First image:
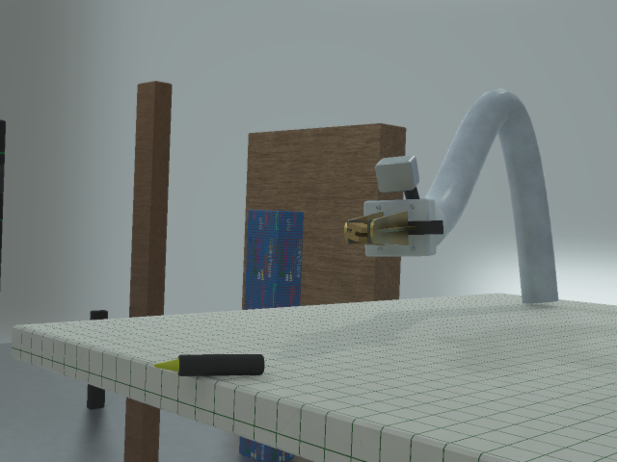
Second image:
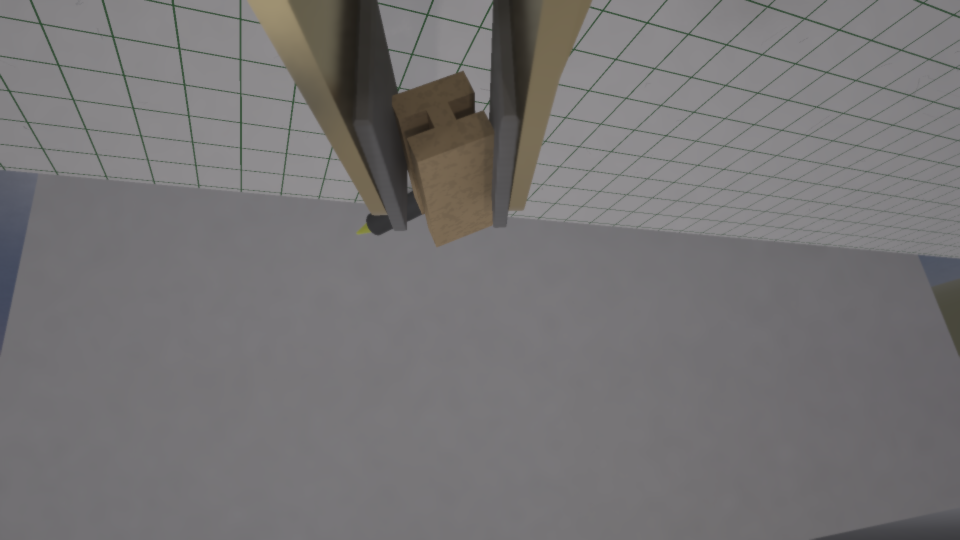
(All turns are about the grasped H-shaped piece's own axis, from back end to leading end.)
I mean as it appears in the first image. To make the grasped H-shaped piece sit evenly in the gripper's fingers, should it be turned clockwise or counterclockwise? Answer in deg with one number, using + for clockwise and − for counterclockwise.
-21
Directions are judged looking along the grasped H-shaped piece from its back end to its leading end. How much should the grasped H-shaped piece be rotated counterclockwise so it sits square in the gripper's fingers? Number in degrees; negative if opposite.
-21
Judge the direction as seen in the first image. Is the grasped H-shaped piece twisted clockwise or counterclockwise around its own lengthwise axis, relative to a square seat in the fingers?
Clockwise
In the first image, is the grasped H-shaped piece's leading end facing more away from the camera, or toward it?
Toward
